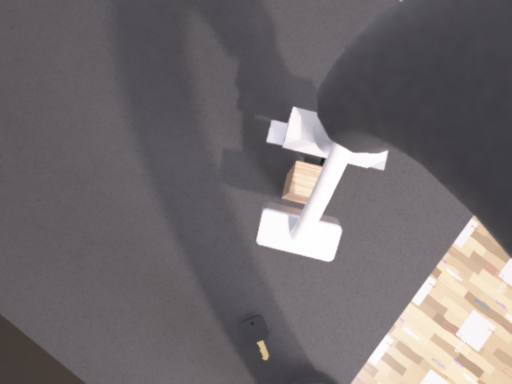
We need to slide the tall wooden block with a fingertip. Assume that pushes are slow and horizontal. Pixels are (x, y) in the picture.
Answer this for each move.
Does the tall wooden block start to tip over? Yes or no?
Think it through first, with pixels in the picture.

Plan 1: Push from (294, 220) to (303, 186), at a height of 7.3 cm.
Center of mass: (301, 185)
The push is 7.3 cm up, and the edge of the base is 1.4 cm past the center of mass.
Tipping takes table friction over about 0.2, and most tables have more.
Answer: Yes
